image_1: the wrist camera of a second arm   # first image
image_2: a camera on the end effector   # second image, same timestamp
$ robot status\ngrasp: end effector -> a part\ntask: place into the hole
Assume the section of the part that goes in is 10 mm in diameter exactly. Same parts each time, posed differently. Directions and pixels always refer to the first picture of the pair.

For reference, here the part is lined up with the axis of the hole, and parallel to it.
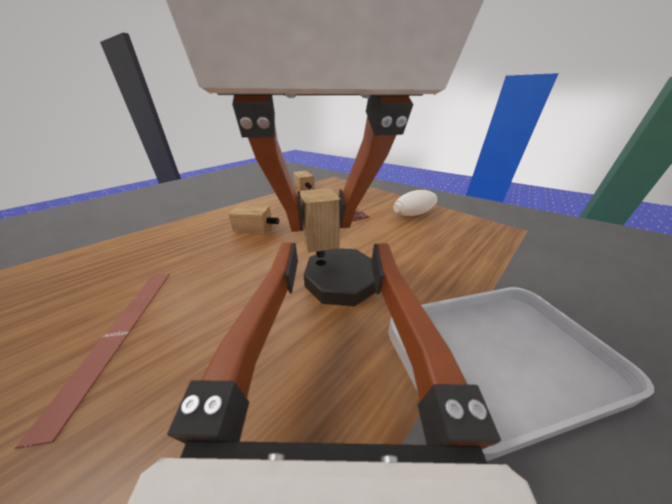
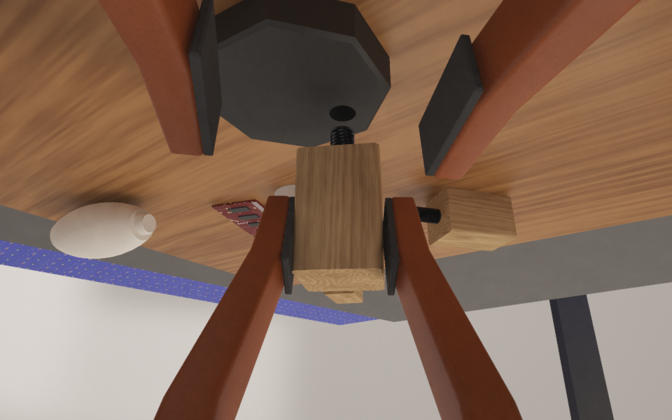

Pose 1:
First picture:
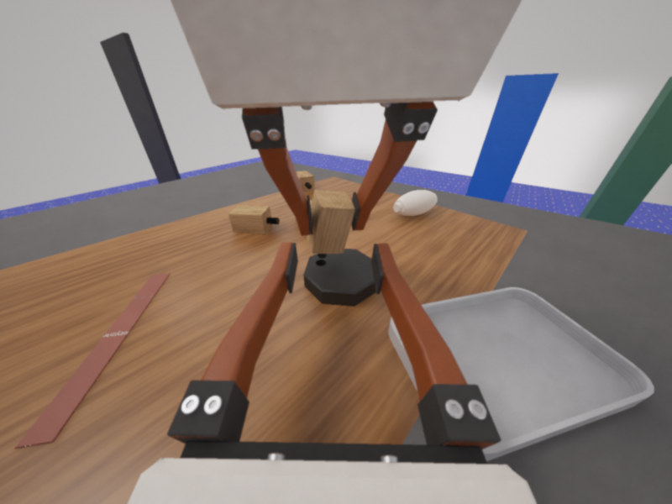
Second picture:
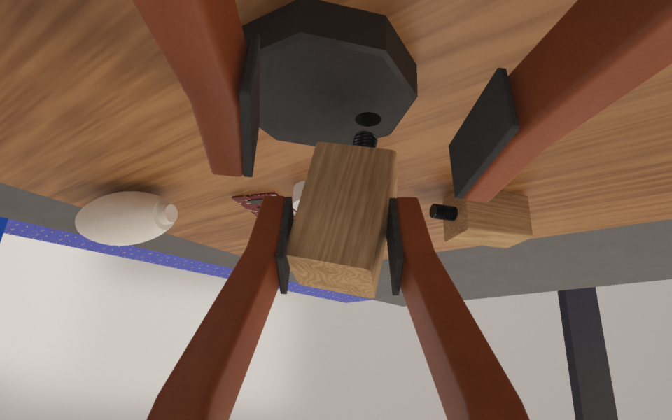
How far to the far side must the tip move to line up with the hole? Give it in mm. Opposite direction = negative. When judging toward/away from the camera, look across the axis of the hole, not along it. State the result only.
1.2
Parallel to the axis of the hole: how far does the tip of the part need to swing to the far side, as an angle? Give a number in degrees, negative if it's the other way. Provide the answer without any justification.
-6
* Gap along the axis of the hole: 9.7 mm
